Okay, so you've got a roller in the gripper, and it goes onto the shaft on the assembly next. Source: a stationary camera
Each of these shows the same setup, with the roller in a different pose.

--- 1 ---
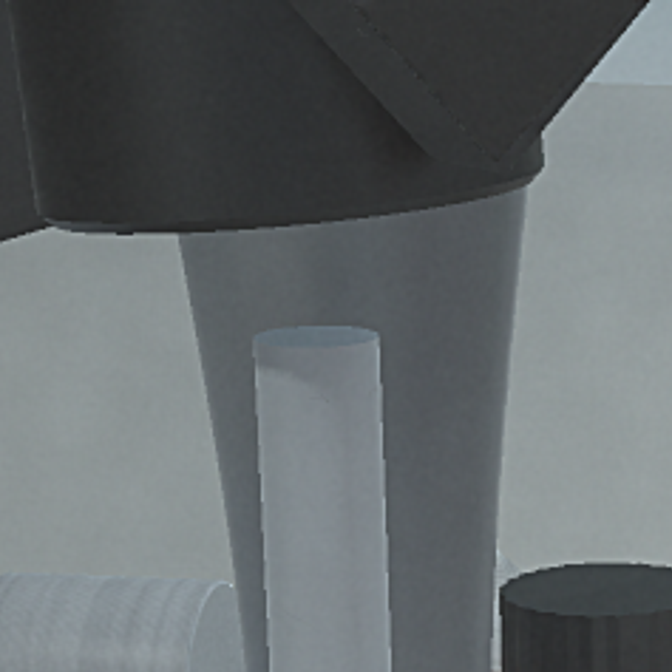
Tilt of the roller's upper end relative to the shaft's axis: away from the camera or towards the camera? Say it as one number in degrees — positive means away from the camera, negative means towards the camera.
2
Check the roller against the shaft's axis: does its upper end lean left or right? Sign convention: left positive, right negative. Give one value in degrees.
4

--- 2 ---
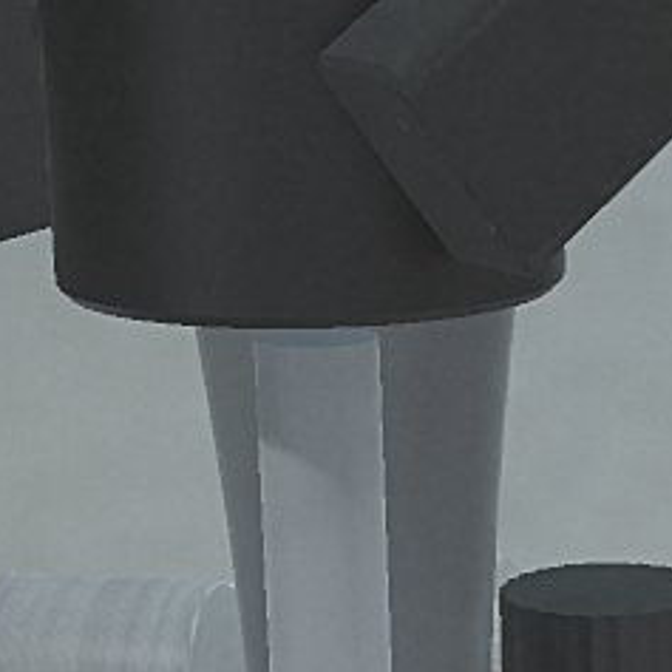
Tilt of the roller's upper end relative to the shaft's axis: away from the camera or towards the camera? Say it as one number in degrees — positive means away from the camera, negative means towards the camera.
0
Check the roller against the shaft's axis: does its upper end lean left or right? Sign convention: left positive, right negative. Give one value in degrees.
0
